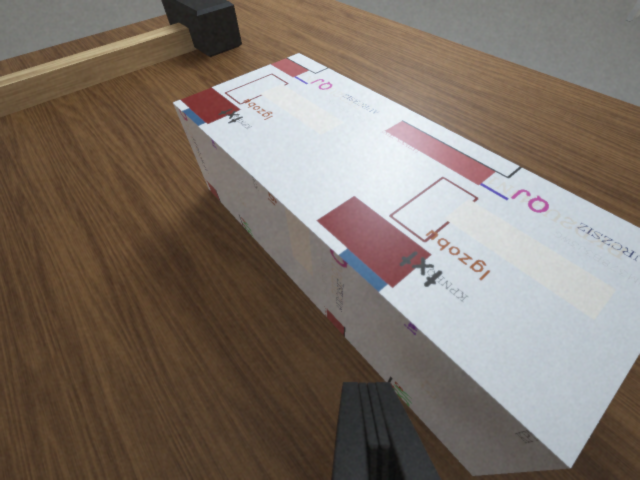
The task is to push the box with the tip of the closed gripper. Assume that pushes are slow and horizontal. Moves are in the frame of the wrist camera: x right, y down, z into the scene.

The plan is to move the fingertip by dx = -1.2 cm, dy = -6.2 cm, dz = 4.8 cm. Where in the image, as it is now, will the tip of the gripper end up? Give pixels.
[323, 217]

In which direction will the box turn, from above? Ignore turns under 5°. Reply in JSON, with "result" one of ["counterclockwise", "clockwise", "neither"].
{"result": "neither"}

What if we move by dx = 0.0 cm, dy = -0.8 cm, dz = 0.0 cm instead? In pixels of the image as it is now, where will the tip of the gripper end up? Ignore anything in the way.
[368, 393]

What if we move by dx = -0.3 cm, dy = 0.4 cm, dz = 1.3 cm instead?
[350, 408]
